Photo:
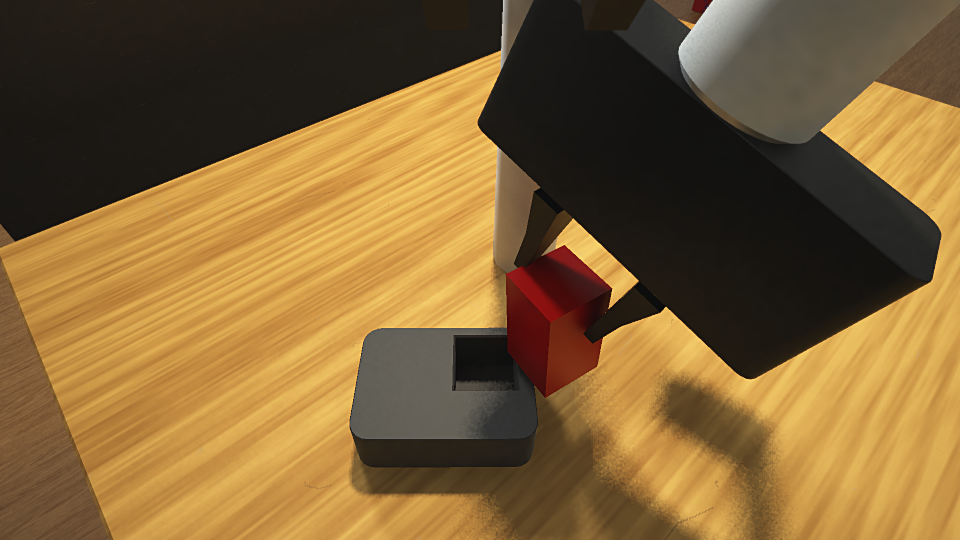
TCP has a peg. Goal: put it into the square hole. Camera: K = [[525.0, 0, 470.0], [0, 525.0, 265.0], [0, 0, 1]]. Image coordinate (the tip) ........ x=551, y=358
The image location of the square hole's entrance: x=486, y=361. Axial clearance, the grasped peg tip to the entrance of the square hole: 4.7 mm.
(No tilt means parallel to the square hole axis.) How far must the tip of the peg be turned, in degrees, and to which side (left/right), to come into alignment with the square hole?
4 degrees, left
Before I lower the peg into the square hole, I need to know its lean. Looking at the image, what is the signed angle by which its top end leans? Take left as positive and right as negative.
4°
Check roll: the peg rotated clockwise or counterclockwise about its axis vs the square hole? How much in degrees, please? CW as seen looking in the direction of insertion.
31° counterclockwise
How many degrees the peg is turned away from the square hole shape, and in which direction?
31° counterclockwise
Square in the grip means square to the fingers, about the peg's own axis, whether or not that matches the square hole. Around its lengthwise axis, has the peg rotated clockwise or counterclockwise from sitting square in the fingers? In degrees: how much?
14° clockwise
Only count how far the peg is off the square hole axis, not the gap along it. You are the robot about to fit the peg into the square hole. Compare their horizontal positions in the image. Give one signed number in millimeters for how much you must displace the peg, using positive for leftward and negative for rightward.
+34 mm
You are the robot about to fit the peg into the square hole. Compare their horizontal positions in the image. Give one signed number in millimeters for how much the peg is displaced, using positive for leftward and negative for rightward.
-34 mm
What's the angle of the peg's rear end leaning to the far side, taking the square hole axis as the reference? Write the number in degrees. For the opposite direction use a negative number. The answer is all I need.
-1
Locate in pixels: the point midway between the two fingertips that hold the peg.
x=556, y=299
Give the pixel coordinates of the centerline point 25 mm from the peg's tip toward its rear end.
x=554, y=330
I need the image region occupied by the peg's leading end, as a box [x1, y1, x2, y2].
[507, 324, 597, 398]
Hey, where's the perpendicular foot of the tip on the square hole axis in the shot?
x=486, y=356
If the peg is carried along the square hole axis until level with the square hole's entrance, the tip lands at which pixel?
x=550, y=364
